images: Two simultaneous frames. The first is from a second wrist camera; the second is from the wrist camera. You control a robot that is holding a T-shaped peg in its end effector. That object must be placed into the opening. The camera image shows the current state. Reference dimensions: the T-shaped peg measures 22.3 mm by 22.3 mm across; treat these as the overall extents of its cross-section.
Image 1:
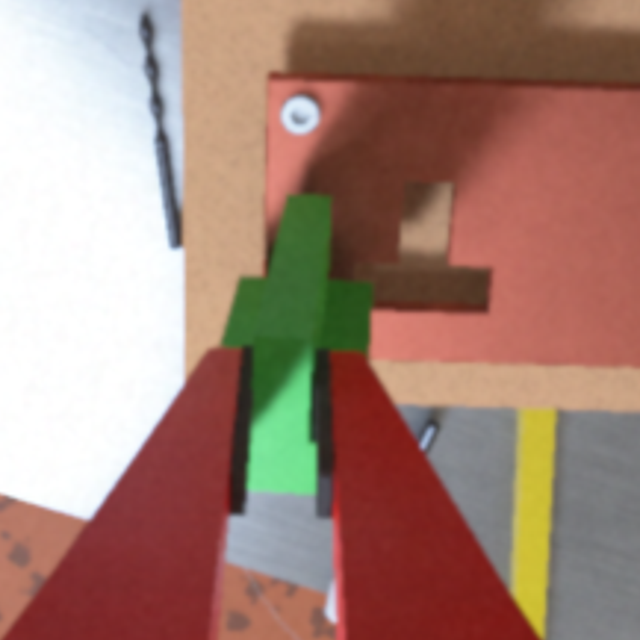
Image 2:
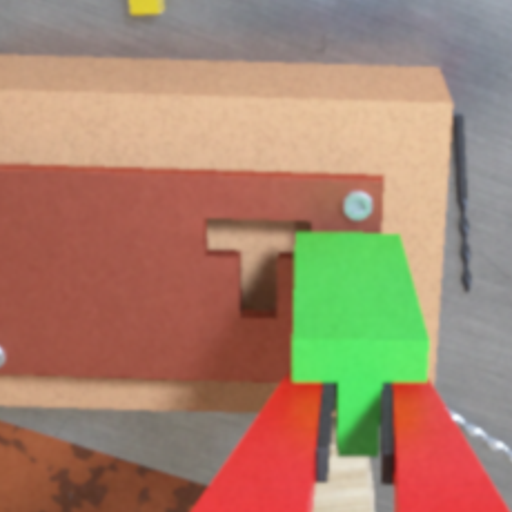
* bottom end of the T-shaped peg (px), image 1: (306, 258)
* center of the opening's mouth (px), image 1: (425, 248)
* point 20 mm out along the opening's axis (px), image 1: (436, 296)
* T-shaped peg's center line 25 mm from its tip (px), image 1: (296, 321)
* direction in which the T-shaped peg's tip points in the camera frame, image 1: [0.08, -0.39, 0.92]
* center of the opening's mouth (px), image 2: (257, 269)
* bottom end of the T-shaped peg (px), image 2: (346, 281)
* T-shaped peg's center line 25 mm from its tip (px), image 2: (352, 328)
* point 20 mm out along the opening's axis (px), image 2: (247, 304)
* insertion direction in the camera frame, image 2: [0.02, -0.40, 0.92]
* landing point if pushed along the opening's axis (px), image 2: (347, 272)
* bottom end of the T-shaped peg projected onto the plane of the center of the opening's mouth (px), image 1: (306, 246)

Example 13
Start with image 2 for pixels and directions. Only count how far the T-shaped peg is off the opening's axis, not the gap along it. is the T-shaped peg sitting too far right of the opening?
yes

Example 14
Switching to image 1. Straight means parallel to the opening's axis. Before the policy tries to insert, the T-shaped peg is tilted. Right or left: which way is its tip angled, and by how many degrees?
Right, 4 degrees

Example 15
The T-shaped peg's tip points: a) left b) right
b

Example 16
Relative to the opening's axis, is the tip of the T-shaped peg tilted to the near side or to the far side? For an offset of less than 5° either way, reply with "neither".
neither
